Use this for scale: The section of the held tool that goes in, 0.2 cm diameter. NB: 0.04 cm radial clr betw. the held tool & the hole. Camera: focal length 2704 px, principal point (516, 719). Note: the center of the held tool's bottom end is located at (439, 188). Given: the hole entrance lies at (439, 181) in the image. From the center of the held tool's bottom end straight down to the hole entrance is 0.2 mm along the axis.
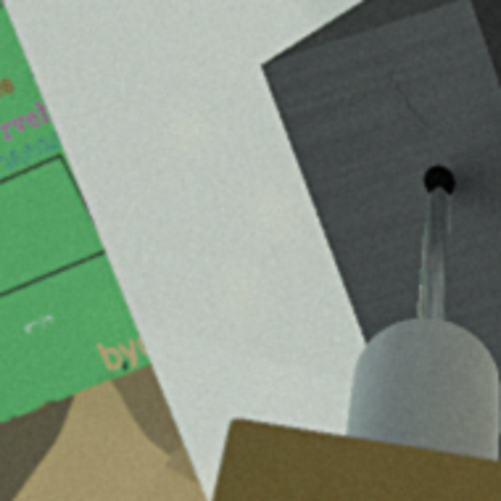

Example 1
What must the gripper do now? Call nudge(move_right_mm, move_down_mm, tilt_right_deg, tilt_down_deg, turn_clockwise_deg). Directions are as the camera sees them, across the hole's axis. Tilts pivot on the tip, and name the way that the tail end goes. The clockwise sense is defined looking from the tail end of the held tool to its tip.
nudge(-0.1, -0.5, -17, -4, 0)
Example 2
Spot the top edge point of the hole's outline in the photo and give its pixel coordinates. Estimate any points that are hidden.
(439, 165)
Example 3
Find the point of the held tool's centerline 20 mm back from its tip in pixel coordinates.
(433, 279)
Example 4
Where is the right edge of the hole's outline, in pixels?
(455, 183)
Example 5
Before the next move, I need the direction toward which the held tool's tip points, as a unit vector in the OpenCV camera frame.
[0.00, -0.52, 0.85]
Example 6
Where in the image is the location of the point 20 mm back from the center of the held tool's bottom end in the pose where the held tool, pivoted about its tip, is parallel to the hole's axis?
(355, 260)
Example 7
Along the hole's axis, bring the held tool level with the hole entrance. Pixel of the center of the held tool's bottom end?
(440, 187)
